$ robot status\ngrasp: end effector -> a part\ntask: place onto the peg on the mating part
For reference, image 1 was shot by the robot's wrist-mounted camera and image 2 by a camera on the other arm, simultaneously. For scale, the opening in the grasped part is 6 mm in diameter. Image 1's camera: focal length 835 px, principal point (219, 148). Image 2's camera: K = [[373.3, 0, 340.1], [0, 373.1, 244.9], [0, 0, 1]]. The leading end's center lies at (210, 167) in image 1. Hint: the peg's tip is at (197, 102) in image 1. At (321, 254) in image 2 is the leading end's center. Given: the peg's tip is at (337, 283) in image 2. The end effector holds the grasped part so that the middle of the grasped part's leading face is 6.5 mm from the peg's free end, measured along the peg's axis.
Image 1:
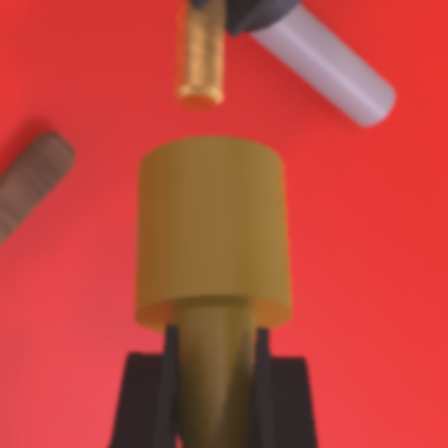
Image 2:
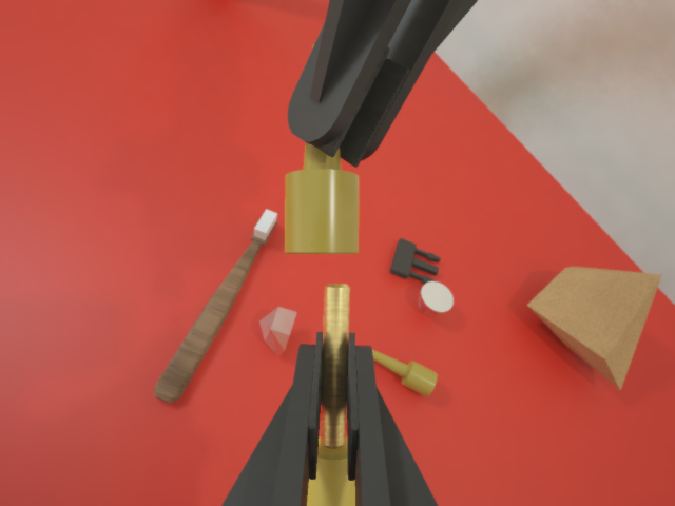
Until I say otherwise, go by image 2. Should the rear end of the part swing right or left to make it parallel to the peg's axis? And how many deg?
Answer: 1° right
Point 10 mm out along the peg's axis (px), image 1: (194, 184)
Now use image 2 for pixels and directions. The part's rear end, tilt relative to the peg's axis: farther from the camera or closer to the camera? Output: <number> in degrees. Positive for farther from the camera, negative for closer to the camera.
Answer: -2
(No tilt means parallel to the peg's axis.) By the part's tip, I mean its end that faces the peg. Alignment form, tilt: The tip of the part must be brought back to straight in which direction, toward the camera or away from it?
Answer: The tip must be brought back 2° toward the camera.
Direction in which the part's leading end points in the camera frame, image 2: [0.00, 1.00, -0.02]
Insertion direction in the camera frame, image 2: [-0.03, 1.00, -0.07]
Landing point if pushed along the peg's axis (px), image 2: (321, 283)
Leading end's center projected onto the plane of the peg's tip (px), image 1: (212, 117)
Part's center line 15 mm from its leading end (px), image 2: (322, 186)
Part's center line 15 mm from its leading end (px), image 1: (213, 297)
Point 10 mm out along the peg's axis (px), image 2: (338, 238)
